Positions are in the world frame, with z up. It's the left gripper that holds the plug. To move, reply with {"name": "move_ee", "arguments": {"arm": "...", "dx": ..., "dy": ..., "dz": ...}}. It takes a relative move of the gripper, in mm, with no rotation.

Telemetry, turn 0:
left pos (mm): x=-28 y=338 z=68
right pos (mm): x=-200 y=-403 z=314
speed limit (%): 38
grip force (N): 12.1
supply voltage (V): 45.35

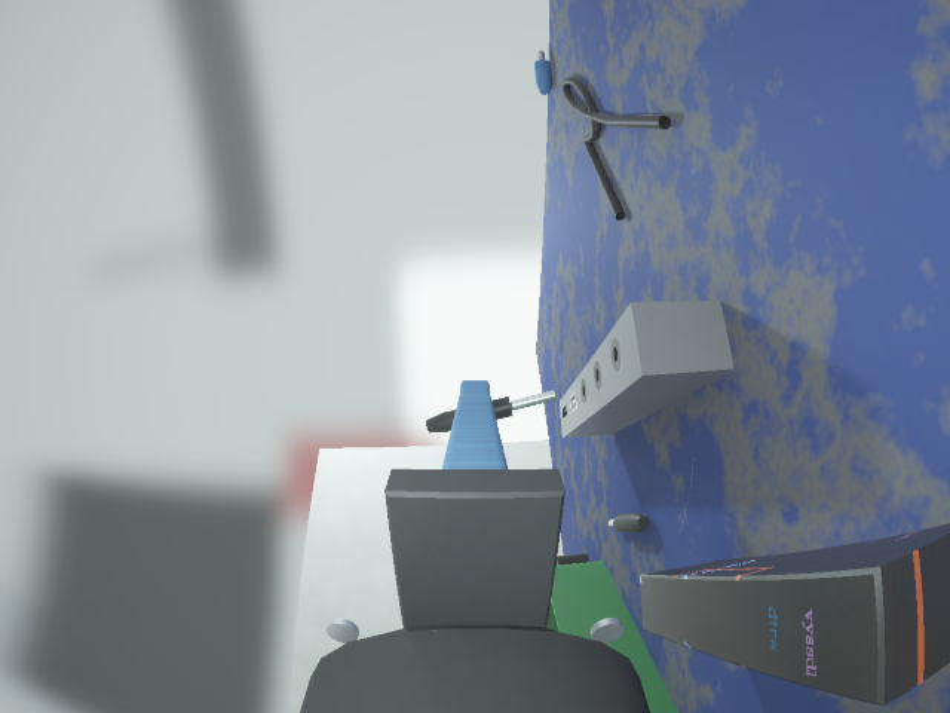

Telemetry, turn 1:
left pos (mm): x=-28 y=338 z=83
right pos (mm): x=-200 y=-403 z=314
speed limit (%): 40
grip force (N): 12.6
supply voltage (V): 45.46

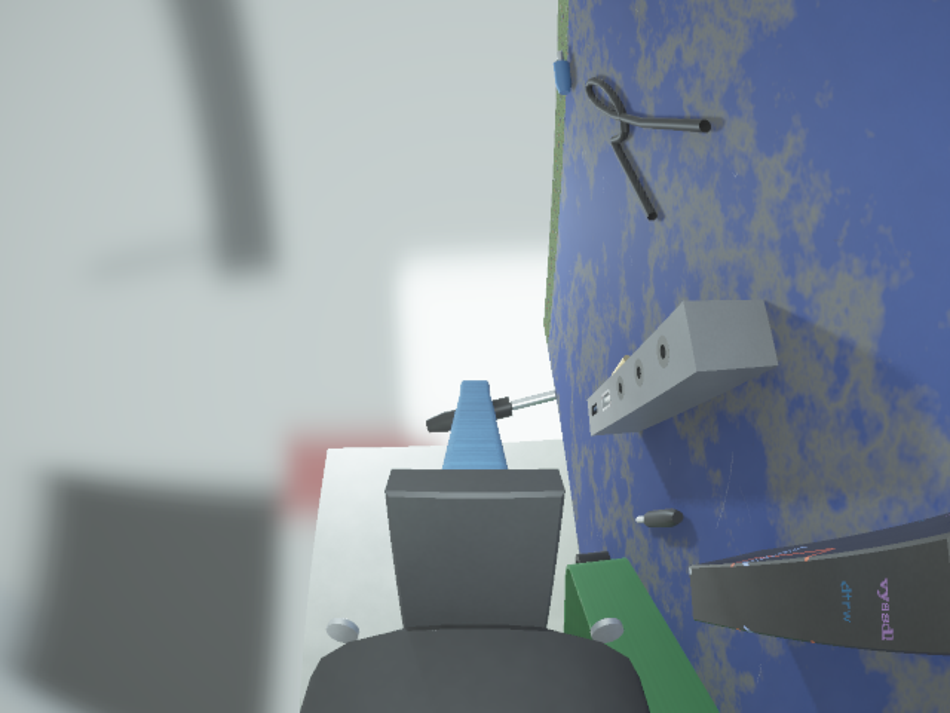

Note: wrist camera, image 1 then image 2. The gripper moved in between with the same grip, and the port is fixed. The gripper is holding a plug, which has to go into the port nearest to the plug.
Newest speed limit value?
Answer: 40%
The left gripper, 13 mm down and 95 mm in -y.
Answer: {"name": "move_ee", "arguments": {"arm": "left", "dx": 0, "dy": -95, "dz": -13}}
